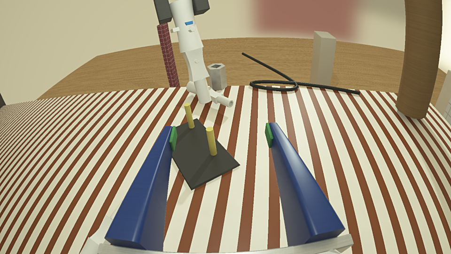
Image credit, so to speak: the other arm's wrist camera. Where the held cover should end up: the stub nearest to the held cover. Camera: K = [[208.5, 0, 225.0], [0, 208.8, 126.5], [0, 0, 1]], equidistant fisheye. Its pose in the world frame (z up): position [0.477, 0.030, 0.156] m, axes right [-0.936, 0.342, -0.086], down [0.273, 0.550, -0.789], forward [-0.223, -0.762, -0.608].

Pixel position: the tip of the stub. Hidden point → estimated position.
(209, 128)
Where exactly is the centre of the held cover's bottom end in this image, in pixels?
(205, 101)
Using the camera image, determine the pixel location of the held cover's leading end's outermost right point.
(211, 100)
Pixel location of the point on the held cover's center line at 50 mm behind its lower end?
(190, 46)
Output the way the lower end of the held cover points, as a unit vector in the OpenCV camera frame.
[0.21, 0.88, 0.43]
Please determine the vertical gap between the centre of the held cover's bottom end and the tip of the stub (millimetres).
29 mm
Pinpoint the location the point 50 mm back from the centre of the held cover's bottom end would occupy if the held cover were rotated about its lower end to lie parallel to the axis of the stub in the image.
(197, 46)
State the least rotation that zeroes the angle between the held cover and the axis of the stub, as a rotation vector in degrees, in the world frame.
[-13, -3, 0]
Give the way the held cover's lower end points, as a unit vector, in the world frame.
[-0.06, 0.23, -0.97]
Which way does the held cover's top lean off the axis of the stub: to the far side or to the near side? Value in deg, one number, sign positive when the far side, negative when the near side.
12.2
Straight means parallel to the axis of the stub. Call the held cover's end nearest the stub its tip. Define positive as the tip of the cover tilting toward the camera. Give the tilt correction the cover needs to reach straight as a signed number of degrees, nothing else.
-12.2
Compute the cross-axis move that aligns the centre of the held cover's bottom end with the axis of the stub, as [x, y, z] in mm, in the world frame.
[0.8, 2.1, 0.0]
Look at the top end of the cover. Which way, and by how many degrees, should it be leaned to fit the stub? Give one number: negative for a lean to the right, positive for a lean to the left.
-5.6°
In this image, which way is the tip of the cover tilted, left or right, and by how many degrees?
Right, 5.6 degrees
